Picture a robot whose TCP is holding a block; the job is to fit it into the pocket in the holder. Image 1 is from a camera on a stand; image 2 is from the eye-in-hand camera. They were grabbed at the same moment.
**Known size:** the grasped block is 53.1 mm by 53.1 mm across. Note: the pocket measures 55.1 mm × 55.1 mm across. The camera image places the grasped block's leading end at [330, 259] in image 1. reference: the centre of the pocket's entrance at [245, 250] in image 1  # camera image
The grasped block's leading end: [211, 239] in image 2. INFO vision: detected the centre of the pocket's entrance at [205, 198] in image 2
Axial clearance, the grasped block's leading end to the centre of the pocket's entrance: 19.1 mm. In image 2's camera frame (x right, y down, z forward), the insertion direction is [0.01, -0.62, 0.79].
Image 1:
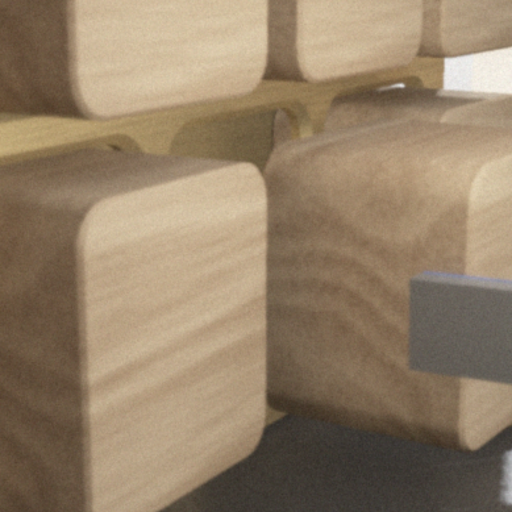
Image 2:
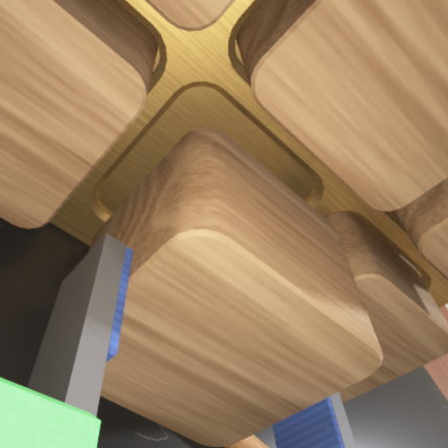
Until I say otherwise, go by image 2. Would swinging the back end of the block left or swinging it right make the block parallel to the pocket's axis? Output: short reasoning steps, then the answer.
Leading end at [211, 239]
30 mm back along its center line: [210, 318]
If it were straight, that would be at [215, 321]
The difference has a component of 4.8 px left
At about 4.32 px/mm, that's 4.8 / 4.32 = 1.1 mm
Its back end leans asin(1.1 / 30) = 2° that way, so its leading end points right
Final answer: Right
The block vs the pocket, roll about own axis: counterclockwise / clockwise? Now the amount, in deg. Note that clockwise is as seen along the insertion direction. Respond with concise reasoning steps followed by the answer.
Across its leading end, its midline runs from [139, 187] to [273, 283]
Matched to the pocket, that would run from [140, 186] to [272, 284]
So it's rolled about 1° counterclockwise
Final answer: 1° counterclockwise
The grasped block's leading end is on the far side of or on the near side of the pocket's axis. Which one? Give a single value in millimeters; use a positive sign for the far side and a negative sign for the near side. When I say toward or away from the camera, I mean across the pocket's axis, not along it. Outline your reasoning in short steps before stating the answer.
Image 2: leading end at [211, 239], pocket at [205, 198]
Image 1: leading end at [330, 259], pocket at [245, 250]
Let g be the gap along the axis, d the offset away from image 2's camera, and s the offset to the right in image 2
s ≈ 1.4 mm
In image 2 it looks 11.9 mm out along the axis: 0.56 g + 0.83 d - 0.01 s = 11.9
In image 1 it looks 17.5 mm out along the axis: 0.87 g + 0.43 d + 0.25 s = 17.5
Solving: g = 18.9 mm, d = 1.6 mm
Final answer: 1.6
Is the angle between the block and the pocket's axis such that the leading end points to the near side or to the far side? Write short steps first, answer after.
If it were straight, the block would be seen about 40° from end-on
It's seen about 38° from end-on
Its back end leans 40 - 38 = 2° to the near side, so its leading end points to the far side
Final answer: Far side
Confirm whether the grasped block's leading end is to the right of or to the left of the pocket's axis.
Right
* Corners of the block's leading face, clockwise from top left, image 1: [261, 151], [392, 117], [386, 346], [262, 414]
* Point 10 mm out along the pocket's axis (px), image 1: [287, 255]
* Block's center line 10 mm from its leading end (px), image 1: [373, 265]
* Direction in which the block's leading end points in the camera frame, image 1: [-0.84, -0.16, 0.51]
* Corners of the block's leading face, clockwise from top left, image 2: [203, 117], [341, 234], [217, 323], [88, 243]
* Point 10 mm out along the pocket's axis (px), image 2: [205, 216]
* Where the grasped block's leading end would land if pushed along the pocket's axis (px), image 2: [209, 201]
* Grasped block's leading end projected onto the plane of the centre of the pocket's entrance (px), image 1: [250, 248]
